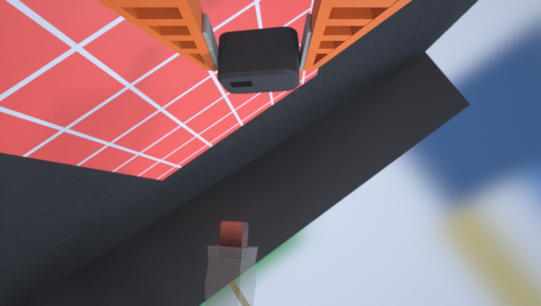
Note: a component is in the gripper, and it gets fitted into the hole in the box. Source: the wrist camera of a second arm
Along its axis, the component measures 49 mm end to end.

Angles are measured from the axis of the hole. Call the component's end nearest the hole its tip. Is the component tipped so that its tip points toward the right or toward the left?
Its tip points toward the right.
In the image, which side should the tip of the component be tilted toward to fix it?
Left
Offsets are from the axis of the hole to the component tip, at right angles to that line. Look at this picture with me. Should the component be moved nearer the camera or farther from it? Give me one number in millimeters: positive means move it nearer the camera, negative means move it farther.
-11.0 mm
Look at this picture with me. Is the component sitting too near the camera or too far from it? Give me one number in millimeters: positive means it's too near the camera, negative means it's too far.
+11.0 mm
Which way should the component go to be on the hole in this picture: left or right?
right
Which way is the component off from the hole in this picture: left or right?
left
